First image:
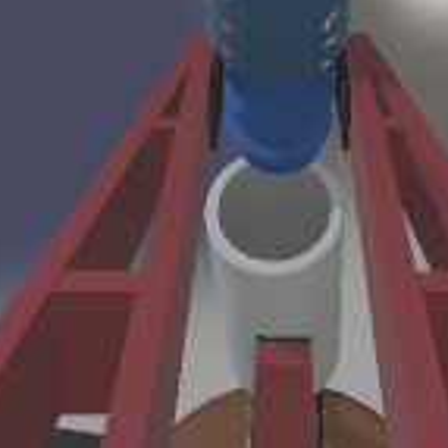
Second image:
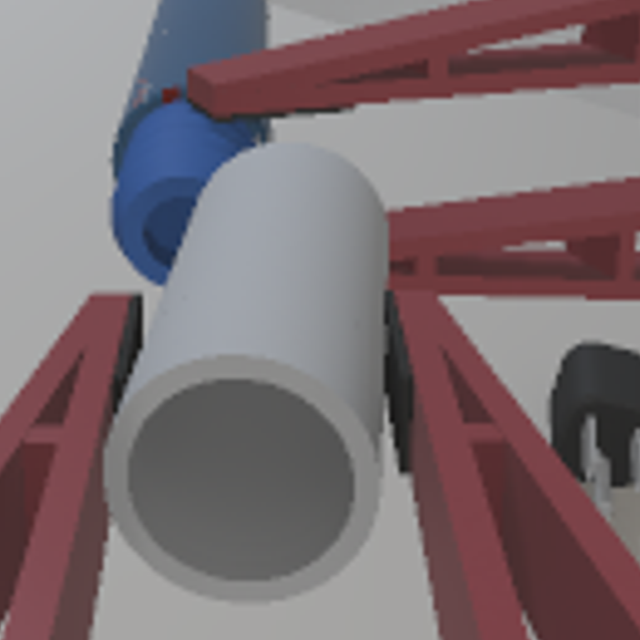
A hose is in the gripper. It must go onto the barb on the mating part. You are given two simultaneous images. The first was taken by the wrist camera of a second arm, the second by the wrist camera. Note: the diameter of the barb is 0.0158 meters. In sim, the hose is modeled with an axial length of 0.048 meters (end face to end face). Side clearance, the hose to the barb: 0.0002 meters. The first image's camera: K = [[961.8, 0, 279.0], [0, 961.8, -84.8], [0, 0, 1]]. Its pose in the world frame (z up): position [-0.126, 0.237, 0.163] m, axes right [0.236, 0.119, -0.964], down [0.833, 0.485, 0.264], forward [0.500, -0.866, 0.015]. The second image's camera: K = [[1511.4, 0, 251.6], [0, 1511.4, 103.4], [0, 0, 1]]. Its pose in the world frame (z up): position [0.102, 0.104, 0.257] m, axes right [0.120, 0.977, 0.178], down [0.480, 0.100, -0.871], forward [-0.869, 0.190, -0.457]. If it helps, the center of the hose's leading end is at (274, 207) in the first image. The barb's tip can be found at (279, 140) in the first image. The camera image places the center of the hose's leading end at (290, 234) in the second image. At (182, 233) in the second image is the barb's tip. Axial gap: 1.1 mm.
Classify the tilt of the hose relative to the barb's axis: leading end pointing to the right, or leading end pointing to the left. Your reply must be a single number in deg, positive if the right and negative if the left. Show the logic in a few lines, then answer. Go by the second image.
Leading end at (290, 234)
30 mm back along its center line: (263, 368)
If it were straight, that would be at (298, 359)
The difference has a component of 34.1 px to the left
At about 12.22 px/mm, that's 34.1 / 12.22 = 2.8 mm
Its back end leans asin(2.8 / 30) = 5° that way, so its leading end points to the right
So: 5
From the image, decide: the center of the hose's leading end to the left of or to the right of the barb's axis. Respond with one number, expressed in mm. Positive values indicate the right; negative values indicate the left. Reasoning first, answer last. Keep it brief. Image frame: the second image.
Leading end at (290, 234), barb at (182, 233)
Gap along the axis ≈ 1.1 mm
Pushed straight on, it lands at (290, 230)
Its miss has a component of 107.6 px to the right
Scale that way ≈ 9.84 px/mm
Offset = 107.6 / 9.84 = 10.9 mm
So: 10.9
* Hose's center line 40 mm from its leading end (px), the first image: (282, 326)
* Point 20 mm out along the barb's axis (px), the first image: (279, 218)
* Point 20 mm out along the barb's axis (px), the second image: (171, 310)
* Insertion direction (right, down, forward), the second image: [0.00, -0.26, 0.97]
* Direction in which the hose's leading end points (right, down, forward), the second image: [0.10, -0.28, 0.95]
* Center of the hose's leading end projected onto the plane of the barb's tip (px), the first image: (274, 203)
